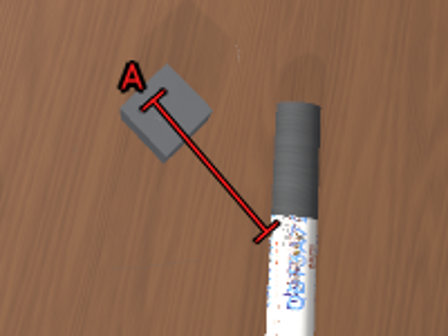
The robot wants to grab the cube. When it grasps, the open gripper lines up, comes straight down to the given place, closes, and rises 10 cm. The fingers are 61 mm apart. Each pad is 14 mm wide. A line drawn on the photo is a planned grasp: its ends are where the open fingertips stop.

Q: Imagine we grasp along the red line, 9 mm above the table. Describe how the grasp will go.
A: A finger hits the cube on the way in.
